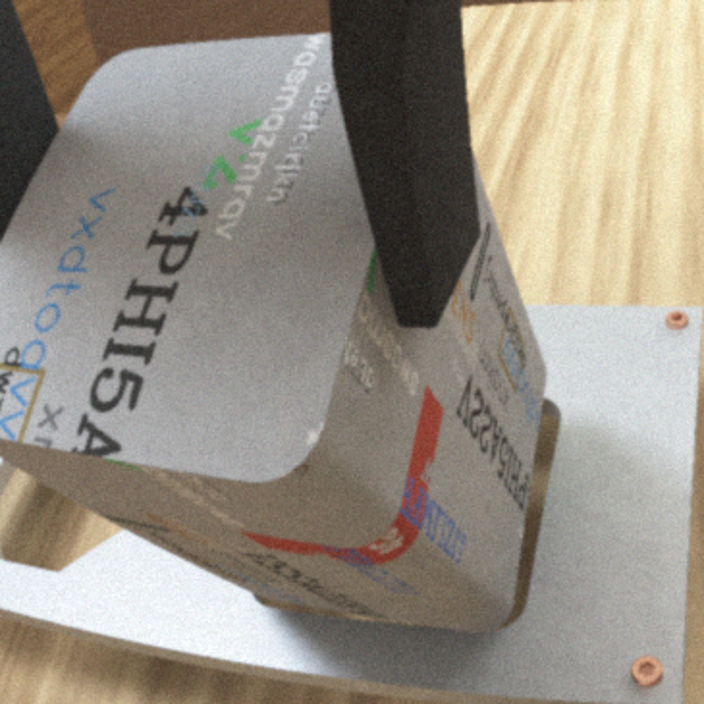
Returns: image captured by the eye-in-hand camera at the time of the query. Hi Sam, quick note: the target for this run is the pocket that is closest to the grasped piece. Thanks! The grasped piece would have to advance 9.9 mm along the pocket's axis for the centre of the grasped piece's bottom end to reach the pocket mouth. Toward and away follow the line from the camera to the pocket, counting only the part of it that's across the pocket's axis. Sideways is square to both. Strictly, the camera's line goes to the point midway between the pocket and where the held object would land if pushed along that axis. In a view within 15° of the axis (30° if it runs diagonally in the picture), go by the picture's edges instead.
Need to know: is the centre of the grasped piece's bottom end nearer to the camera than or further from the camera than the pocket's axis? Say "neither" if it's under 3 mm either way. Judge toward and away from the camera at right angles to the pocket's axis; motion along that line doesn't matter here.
neither
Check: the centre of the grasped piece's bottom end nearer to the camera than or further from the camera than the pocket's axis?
Nearer
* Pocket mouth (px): (407, 496)
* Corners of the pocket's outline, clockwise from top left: (328, 389), (566, 397), (521, 634), (241, 603)
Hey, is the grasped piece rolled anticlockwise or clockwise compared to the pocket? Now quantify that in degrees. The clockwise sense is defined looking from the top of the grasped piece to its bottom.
Clockwise, 2.3°
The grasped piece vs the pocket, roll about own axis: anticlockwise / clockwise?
Clockwise
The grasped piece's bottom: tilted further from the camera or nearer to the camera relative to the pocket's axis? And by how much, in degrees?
Further, 17.4°
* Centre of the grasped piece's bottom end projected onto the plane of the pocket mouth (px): (404, 504)
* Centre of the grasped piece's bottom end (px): (389, 471)
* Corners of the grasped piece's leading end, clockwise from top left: (302, 331), (552, 349), (509, 636), (236, 592)
